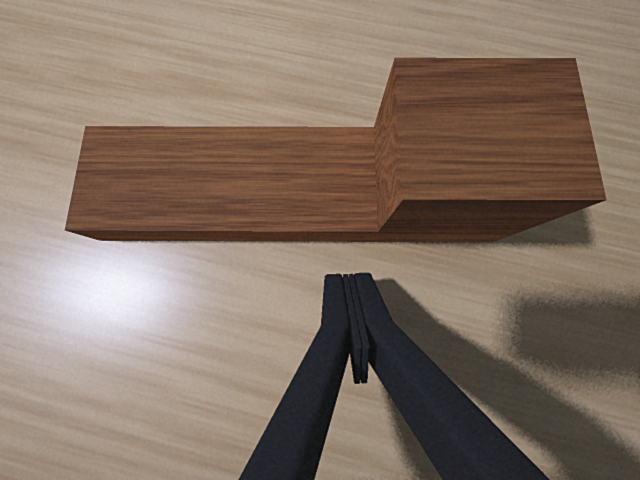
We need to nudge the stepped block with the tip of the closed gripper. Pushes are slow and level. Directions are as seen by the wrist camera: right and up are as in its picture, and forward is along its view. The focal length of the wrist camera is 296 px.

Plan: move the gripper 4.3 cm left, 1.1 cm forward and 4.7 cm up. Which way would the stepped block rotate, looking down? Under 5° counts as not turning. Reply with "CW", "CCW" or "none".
CW
